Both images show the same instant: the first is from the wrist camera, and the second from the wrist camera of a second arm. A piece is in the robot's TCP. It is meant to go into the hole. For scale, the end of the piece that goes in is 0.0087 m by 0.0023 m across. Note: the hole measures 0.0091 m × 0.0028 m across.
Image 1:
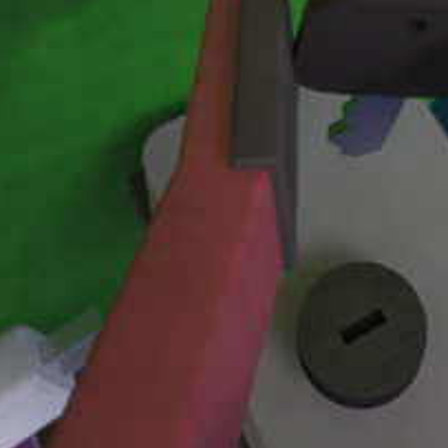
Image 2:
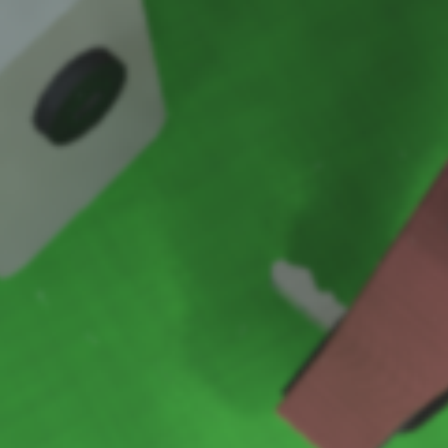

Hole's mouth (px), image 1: (362, 327)
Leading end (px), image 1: (349, 148)
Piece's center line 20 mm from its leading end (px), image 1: (373, 96)
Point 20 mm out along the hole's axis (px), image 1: (369, 284)
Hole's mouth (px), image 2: (89, 103)
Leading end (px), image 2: (275, 265)
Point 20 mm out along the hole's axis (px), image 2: (151, 157)
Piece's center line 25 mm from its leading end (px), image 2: (355, 335)
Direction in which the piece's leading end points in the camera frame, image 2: [-0.70, -0.58, 0.41]
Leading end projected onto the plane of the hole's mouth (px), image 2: (99, 113)
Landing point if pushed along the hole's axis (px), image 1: (334, 293)
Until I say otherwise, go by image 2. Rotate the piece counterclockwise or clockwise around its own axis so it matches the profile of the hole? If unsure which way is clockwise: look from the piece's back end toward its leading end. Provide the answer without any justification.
Counterclockwise
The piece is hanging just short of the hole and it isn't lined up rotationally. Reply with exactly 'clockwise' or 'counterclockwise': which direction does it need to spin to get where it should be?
counterclockwise
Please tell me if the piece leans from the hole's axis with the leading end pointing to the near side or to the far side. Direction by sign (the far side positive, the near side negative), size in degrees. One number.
9.9
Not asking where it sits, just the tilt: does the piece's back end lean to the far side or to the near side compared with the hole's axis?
Near side
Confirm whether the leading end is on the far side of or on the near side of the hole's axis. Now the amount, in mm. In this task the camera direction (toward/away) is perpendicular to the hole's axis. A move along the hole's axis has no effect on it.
8.2 mm to the far side
